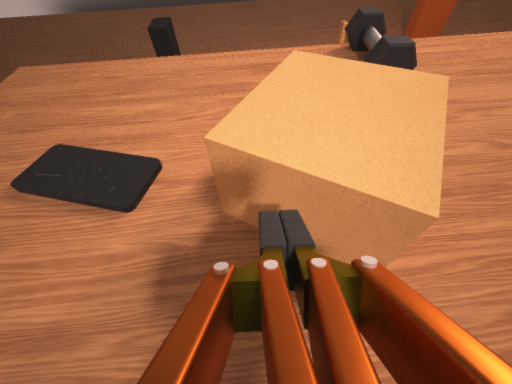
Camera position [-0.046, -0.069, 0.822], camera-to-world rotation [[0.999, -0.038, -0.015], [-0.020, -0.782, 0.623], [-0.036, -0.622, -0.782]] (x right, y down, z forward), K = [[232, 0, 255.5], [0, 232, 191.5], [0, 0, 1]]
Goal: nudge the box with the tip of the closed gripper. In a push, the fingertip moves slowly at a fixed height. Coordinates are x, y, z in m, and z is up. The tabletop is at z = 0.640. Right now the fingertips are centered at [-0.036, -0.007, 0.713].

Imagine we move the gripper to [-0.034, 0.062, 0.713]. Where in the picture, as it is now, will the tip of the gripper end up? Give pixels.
[274, 143]

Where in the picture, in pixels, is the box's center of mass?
[327, 148]

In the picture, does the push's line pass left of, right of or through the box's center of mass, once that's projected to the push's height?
Left of it

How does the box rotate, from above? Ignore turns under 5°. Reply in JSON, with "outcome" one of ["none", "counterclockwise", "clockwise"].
{"outcome": "clockwise"}

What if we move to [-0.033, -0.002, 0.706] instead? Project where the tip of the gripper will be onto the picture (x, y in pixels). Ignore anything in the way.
[283, 225]

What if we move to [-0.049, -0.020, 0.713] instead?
[256, 252]
